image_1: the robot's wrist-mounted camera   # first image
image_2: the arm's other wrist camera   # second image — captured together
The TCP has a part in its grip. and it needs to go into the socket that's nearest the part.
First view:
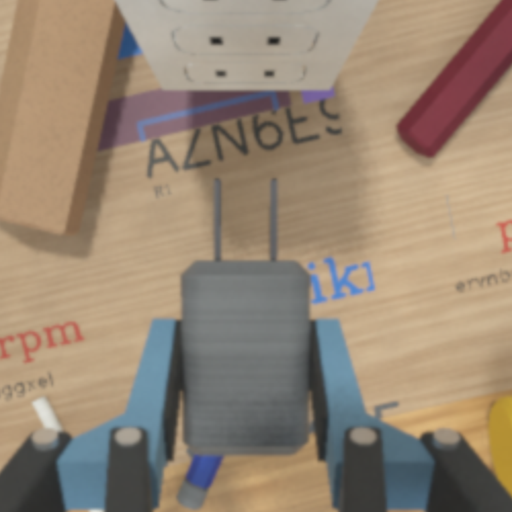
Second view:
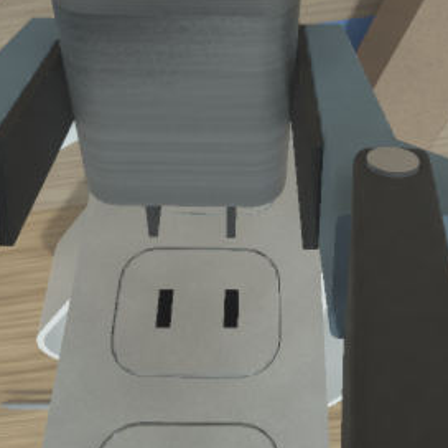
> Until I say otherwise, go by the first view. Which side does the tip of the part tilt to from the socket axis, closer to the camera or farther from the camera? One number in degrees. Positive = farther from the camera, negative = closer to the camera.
0
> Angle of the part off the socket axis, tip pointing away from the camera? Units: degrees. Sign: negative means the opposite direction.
0
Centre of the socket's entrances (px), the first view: (245, 41)
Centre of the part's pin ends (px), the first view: (245, 179)
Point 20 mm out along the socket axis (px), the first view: (245, 134)
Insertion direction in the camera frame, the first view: [0.00, -0.99, -0.13]
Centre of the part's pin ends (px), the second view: (193, 221)
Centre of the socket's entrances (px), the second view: (198, 308)
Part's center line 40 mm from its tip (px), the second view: (185, 60)
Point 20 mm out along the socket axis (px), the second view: (195, 253)
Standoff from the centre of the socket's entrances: 30 mm
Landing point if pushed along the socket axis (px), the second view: (197, 307)
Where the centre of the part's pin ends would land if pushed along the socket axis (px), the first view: (245, 41)
